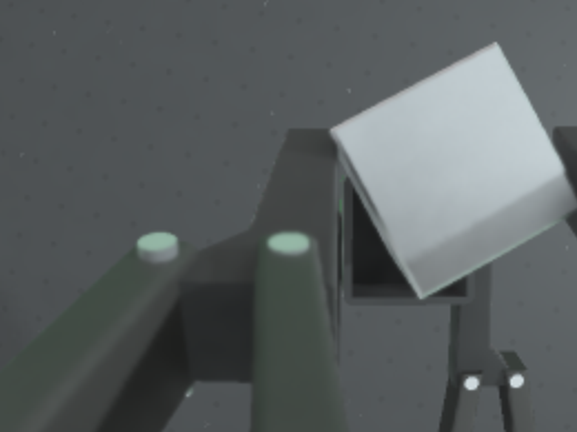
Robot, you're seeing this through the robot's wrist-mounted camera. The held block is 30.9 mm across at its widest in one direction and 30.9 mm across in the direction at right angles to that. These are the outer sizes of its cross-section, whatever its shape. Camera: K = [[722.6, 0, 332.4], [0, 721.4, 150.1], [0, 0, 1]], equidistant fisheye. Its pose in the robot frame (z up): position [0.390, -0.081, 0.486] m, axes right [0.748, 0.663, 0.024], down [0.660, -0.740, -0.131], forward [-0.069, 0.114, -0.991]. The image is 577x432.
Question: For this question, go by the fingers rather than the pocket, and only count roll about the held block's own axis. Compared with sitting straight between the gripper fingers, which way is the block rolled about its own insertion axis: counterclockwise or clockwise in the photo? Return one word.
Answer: counterclockwise
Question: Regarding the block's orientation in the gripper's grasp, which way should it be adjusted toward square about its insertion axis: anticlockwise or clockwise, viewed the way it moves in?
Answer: Clockwise
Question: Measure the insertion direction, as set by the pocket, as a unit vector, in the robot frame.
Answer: [-0.06, 0.07, -1.00]
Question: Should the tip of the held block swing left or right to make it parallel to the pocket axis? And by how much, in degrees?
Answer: 2° left
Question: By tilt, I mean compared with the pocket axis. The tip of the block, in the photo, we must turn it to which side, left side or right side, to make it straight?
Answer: left
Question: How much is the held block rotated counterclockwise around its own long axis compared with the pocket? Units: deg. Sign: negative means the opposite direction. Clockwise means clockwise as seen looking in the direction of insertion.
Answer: 28
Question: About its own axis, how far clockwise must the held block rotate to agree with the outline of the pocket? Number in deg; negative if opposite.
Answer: 28
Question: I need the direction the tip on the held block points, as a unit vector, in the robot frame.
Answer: [-0.02, 0.09, -1.00]
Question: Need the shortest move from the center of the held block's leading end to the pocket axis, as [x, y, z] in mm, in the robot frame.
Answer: [11.6, -13.2, -1.6]
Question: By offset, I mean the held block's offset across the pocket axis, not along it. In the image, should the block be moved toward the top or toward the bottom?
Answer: Bottom
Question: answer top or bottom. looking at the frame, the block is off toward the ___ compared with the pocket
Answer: top
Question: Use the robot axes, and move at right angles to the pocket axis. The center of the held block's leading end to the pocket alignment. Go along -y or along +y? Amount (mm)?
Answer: 13.2 mm -y
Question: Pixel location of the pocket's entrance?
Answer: (410, 239)
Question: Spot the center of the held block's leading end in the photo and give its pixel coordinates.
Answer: (413, 176)
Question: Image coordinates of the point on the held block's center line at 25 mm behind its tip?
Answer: (423, 174)
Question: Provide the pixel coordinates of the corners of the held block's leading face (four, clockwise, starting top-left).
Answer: (339, 153), (435, 102), (486, 198), (391, 250)
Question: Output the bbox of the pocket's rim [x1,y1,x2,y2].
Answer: [351, 181, 468, 298]
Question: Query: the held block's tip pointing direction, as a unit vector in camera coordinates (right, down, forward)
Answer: [0.02, 0.05, 1.00]
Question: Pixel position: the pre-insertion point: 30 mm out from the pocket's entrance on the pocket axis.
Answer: (427, 250)
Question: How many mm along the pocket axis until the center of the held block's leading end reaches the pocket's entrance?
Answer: Hard to tell from nearly end-on: roughly 1 to 23 mm. A side view would settle it.
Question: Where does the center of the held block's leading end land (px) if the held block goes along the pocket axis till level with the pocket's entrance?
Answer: (411, 176)
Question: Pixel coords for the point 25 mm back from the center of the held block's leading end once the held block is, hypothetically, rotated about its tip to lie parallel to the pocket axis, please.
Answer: (428, 175)
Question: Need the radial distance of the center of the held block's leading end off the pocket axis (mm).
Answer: 17.6
